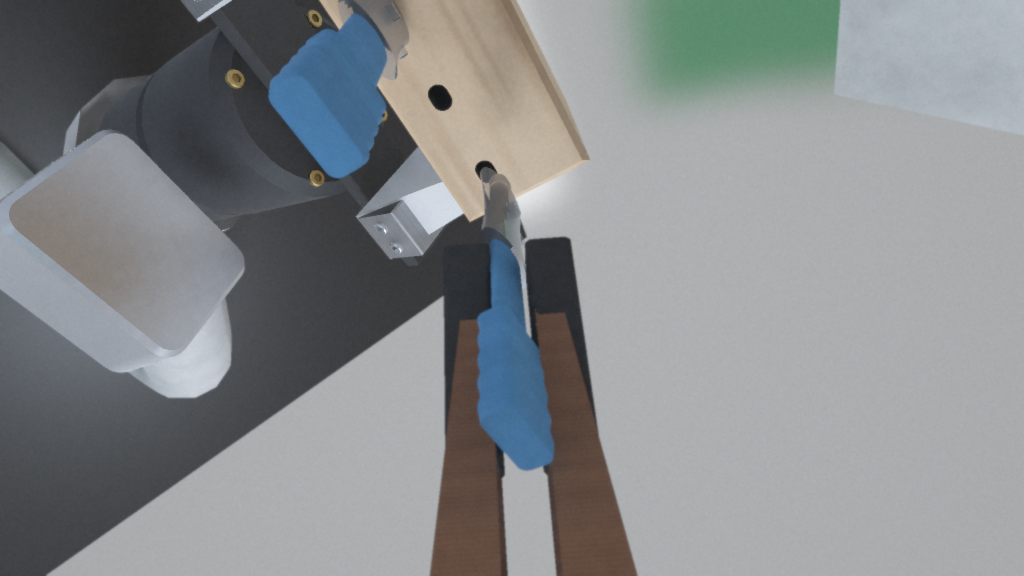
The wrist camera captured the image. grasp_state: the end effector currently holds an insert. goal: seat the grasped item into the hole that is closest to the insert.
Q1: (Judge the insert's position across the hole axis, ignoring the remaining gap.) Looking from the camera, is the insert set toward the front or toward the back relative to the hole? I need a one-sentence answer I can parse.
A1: It is set toward the front.
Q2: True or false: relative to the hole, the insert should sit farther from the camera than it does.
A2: True
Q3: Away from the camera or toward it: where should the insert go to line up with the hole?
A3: Away from it
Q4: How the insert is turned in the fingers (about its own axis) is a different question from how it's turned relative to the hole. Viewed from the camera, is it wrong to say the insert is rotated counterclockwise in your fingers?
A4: No
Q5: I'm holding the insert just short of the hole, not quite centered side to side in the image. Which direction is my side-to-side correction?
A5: Leftward.
